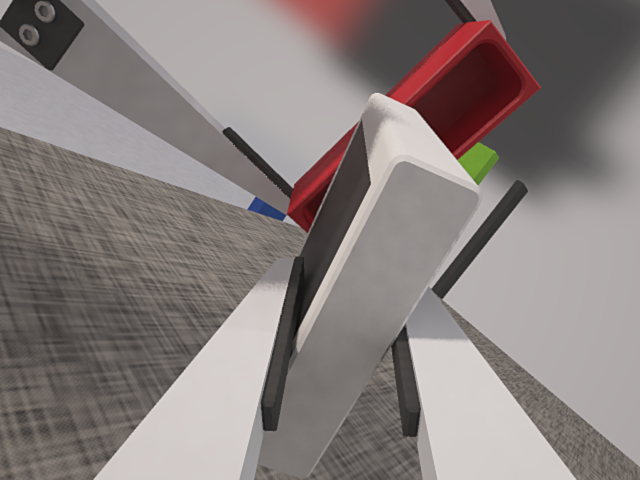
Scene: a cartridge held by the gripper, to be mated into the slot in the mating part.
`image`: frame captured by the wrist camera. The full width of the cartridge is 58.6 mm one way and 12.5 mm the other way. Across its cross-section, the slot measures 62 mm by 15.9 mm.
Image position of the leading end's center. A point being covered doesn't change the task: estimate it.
(345, 207)
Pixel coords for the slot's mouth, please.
(406, 155)
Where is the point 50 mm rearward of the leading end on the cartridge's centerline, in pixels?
(343, 323)
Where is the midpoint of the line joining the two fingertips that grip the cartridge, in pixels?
(343, 267)
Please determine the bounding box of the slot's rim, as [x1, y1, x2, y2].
[297, 35, 528, 253]
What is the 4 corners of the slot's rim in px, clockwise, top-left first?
(297, 215), (488, 35), (528, 87), (339, 253)
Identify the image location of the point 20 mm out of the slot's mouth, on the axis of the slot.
(420, 178)
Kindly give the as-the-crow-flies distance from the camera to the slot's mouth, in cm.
11.4 cm
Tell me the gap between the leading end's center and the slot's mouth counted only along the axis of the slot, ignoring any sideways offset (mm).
1.1 mm
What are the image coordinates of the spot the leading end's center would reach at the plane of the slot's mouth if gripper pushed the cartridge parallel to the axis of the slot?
(345, 206)
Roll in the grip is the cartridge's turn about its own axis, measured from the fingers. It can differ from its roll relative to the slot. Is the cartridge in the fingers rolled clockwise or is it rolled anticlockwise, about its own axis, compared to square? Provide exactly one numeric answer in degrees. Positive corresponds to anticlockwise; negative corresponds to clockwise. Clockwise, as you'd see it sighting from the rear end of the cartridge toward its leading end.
-23.0
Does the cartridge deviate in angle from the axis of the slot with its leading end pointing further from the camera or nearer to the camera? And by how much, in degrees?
Nearer, 0.3°
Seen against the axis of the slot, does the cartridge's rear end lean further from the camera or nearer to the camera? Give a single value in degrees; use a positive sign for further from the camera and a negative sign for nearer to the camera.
+0.3
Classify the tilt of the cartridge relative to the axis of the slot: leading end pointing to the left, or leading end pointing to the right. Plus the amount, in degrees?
Right, 2.3°
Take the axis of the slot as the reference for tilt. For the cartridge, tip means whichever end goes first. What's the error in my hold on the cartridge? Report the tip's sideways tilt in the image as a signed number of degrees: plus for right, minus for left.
2.3°
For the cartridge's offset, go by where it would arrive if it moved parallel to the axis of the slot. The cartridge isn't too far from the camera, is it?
Yes, it is.
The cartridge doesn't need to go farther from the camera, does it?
No, it doesn't.
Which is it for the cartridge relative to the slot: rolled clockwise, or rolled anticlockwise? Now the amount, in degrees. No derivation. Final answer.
Anticlockwise, 22.1°
